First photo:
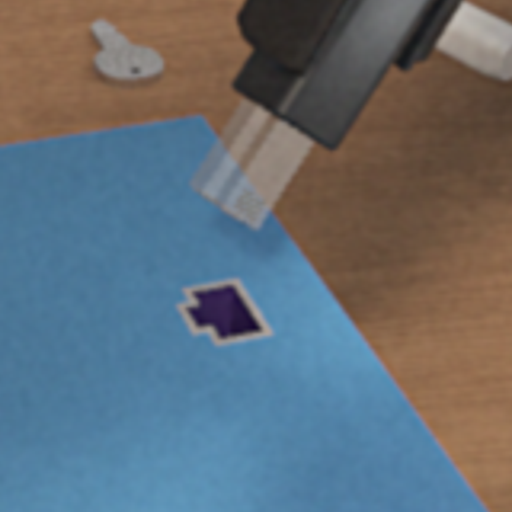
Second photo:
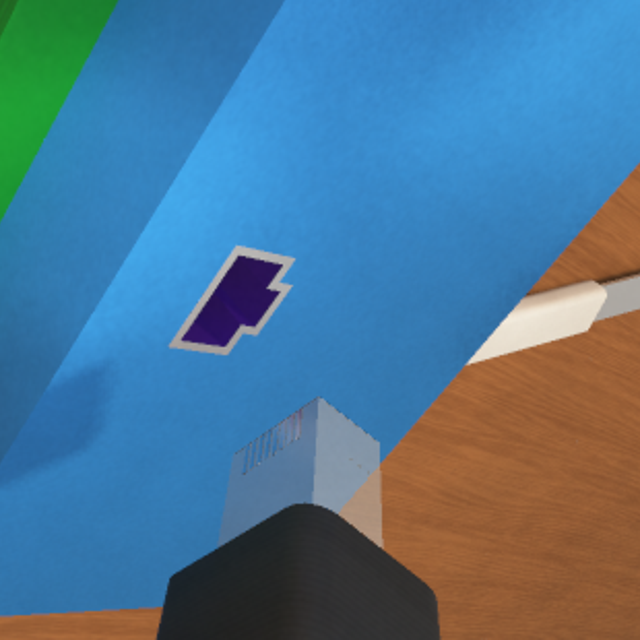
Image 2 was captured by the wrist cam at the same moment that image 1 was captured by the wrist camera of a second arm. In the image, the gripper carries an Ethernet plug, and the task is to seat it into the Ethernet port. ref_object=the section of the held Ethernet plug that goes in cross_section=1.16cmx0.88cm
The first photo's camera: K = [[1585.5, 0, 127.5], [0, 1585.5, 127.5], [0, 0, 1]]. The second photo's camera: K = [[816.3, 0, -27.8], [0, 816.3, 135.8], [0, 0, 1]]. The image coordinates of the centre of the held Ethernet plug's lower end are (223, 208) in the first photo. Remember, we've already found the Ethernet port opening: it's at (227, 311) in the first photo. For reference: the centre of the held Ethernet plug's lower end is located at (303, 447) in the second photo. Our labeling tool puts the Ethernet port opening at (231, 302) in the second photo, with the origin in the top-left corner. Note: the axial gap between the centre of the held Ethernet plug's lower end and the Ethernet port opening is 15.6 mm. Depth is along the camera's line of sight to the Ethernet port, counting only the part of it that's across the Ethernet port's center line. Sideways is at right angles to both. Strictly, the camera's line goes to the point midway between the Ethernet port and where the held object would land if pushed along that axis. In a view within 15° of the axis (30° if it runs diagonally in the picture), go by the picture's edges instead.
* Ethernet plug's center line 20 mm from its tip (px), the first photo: (299, 90)
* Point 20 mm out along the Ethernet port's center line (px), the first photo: (235, 197)
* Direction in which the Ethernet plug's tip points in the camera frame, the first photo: [-0.54, 0.84, 0.05]
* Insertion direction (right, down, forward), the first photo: [-0.02, 0.86, 0.52]
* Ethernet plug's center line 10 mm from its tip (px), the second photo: (296, 535)
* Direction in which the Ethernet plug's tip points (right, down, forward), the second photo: [0.39, -0.42, 0.82]
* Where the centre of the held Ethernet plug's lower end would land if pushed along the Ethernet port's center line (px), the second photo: (212, 330)
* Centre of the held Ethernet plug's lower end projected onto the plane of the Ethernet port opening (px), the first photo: (217, 295)

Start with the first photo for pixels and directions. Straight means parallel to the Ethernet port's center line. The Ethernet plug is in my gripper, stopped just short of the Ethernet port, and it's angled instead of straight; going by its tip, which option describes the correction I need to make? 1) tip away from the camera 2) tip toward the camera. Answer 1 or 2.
1

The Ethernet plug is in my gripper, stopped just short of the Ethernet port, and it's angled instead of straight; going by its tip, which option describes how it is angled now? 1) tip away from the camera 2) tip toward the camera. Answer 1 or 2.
2

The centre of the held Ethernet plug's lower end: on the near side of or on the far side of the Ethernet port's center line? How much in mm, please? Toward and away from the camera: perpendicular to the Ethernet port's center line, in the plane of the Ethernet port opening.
3.6 mm to the far side

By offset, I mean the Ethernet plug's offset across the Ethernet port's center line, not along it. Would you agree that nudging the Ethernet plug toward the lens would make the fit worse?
No

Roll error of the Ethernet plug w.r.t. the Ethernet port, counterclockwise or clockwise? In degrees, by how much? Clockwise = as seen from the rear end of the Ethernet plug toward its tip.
5° clockwise

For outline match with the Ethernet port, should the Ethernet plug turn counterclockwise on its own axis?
Yes

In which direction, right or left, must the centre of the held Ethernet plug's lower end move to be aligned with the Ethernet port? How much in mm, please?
1.6 mm right

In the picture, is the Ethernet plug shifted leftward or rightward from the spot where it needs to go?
It's shifted leftward.

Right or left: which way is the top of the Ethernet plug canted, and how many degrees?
Right, 29 degrees

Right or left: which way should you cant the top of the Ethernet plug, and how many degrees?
Left, 29 degrees
